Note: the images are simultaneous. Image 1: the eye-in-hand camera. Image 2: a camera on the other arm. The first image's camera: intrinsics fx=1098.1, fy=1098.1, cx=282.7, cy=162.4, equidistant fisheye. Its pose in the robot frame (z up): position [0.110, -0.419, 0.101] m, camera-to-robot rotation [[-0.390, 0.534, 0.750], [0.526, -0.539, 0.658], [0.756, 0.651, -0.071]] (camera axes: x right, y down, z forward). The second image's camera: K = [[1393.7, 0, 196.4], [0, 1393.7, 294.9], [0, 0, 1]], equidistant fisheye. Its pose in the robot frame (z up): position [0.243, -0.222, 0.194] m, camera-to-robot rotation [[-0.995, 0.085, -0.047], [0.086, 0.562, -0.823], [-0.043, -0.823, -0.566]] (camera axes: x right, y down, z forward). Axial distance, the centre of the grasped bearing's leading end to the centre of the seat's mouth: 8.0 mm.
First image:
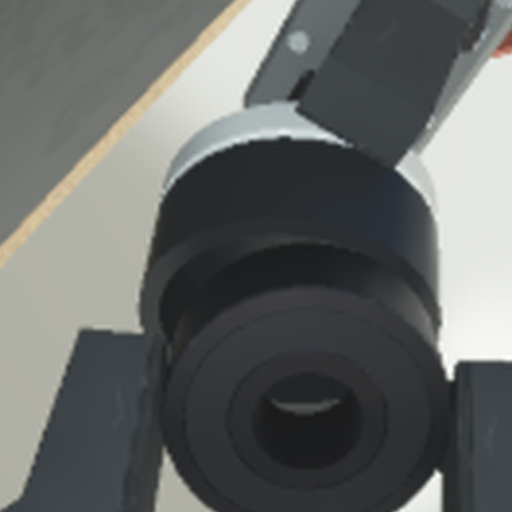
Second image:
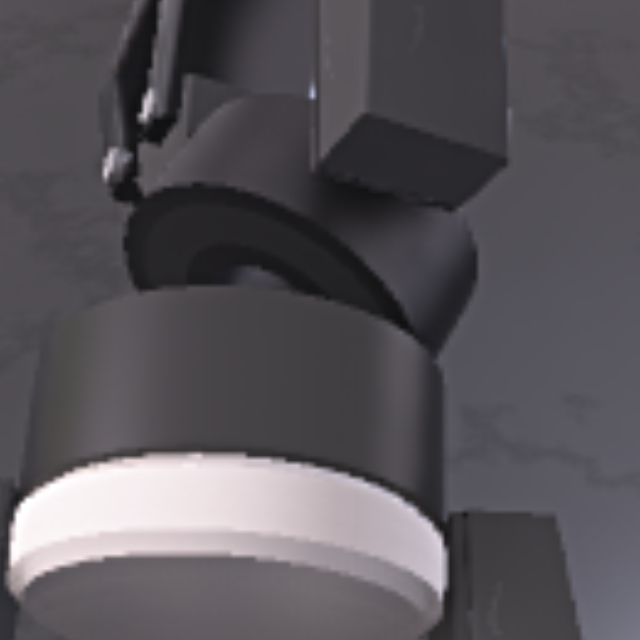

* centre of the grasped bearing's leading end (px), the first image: (304, 368)
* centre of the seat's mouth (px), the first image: (288, 326)
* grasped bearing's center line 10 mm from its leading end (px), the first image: (306, 404)
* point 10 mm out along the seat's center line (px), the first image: (283, 385)
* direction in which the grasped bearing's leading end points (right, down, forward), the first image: [-0.01, -0.27, 0.96]
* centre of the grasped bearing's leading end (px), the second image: (267, 313)
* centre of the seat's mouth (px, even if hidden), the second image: (239, 389)
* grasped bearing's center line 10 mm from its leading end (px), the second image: (311, 248)
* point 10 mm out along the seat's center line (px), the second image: (246, 303)
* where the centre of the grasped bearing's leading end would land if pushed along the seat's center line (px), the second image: (263, 382)
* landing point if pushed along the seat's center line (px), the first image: (308, 321)
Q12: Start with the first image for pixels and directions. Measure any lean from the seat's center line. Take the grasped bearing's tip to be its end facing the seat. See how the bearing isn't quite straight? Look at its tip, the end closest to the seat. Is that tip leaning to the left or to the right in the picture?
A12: Left
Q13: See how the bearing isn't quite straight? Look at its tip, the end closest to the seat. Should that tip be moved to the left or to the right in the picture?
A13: Right
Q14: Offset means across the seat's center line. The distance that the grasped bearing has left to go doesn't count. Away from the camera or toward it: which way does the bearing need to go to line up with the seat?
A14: away
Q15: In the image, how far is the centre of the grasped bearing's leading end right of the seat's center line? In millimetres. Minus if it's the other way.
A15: 3
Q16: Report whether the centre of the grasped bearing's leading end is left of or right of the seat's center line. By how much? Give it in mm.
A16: right, 3 mm
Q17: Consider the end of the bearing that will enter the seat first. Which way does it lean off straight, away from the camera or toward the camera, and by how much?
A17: Away from the camera, 26°
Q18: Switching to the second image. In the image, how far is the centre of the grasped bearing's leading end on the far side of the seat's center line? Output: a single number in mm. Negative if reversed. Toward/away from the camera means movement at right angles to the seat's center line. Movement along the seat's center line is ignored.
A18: -2
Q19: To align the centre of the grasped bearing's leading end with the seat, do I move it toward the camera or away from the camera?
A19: away
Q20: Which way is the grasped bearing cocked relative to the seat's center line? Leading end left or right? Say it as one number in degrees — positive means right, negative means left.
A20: -26
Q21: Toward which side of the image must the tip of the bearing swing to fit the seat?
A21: Right
